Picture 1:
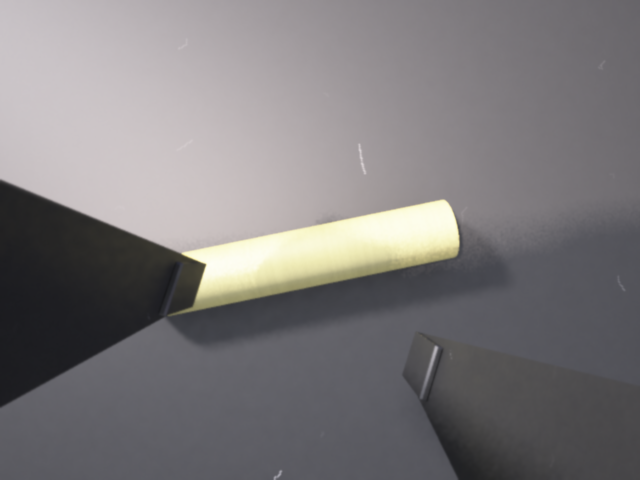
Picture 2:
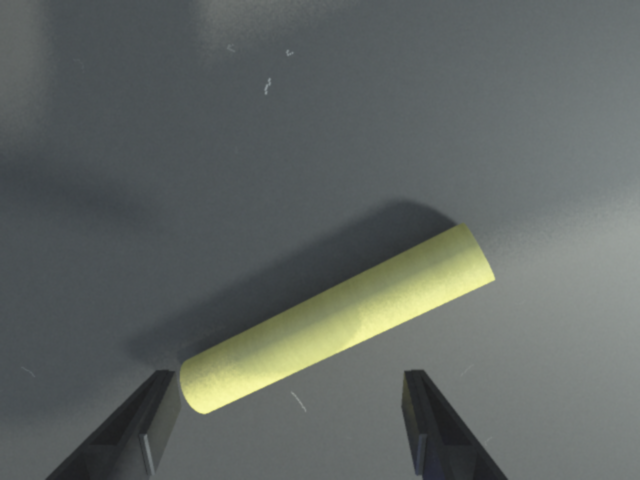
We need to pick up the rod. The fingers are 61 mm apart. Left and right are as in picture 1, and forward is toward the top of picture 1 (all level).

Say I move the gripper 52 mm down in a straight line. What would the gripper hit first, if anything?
The rod
